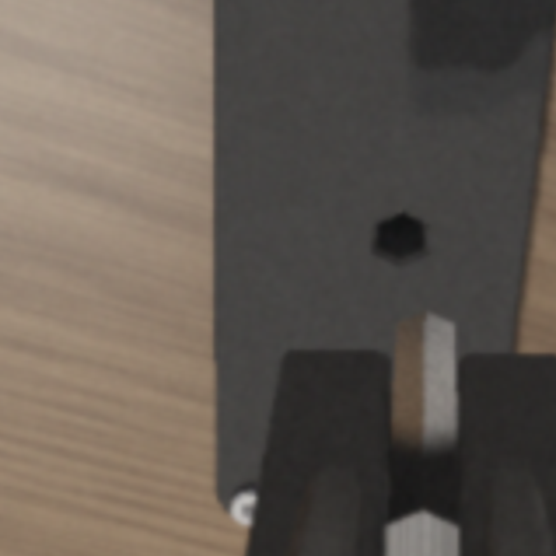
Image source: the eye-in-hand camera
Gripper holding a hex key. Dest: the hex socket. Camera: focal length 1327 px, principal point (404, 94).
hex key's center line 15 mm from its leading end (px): (423, 439)
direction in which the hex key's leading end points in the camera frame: [0.02, -0.48, 0.88]
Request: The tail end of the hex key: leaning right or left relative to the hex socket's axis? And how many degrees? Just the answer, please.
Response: 5 degrees left
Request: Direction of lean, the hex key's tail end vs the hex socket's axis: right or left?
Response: left
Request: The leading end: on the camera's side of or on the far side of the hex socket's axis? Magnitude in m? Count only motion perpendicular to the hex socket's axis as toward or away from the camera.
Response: 0.0117 m to the camera's side
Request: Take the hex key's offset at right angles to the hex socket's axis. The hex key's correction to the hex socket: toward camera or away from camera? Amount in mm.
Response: Away from camera, 11.7 mm.
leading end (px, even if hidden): (425, 334)
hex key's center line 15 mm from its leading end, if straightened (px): (438, 439)
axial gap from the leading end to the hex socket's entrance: 0.0334 m
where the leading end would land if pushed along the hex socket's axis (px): (404, 160)
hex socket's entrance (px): (402, 239)
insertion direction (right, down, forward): [-0.06, -0.48, 0.87]
